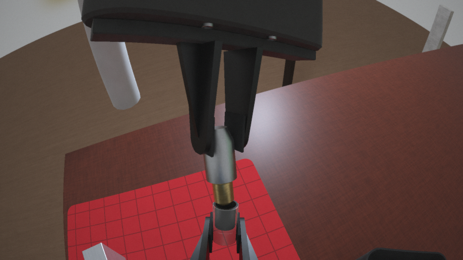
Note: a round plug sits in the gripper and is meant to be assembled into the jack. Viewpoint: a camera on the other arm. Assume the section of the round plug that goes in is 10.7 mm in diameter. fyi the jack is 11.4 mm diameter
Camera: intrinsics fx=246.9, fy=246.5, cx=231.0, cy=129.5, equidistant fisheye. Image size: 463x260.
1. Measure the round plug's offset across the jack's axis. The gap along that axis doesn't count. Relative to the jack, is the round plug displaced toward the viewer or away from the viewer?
Toward the viewer

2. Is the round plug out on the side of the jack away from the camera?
No

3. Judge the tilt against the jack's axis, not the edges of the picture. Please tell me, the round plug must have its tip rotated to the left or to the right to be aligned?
To the left.

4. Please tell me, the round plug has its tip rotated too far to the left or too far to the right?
Too far to the right.
